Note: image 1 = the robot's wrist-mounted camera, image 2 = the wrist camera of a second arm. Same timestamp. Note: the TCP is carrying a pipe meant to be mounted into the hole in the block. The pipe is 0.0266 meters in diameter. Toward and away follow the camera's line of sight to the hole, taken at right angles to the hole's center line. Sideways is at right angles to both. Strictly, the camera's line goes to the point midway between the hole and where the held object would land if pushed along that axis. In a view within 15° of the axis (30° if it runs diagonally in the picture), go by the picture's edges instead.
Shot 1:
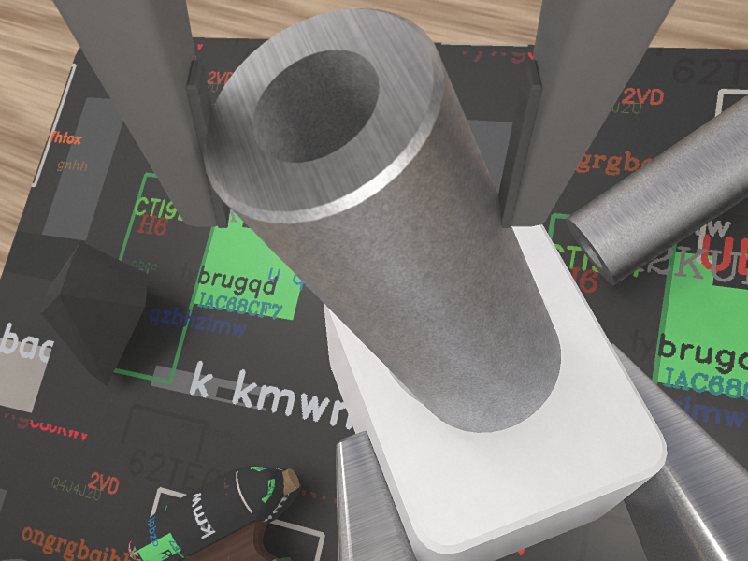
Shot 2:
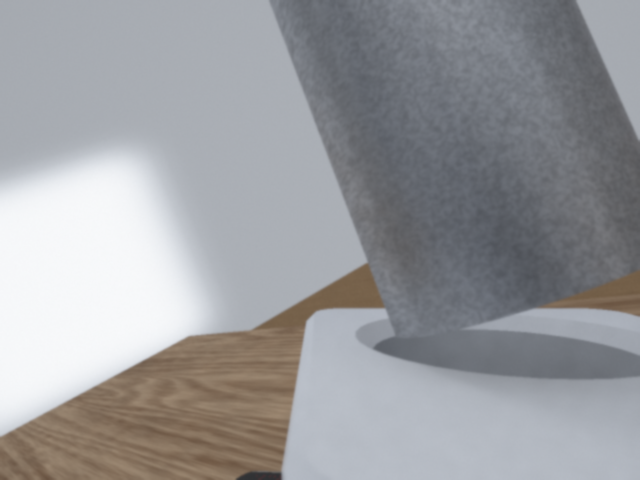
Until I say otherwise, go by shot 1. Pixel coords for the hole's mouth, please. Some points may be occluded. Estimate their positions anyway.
(466, 331)
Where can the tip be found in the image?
(484, 358)
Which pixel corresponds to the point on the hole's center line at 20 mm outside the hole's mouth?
(480, 281)
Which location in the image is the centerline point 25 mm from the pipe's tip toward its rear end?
(445, 300)
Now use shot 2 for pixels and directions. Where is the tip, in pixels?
(525, 288)
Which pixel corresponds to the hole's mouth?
(504, 336)
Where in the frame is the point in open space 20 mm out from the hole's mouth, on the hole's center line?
(505, 159)
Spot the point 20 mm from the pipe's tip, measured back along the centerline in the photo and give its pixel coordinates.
(448, 101)
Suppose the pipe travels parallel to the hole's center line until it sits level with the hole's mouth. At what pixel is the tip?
(524, 354)
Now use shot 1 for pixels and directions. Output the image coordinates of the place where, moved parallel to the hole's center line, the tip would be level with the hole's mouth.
(479, 372)
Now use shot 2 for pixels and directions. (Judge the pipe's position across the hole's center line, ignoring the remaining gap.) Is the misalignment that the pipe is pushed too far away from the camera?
No
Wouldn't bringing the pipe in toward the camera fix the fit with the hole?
No
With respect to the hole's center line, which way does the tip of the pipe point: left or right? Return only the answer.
right
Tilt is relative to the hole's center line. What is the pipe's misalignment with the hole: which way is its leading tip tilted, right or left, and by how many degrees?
Right, 21 degrees
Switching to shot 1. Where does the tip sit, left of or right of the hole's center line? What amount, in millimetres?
4.5 mm right
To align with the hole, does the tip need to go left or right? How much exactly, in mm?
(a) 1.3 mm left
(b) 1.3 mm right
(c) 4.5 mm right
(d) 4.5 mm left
d
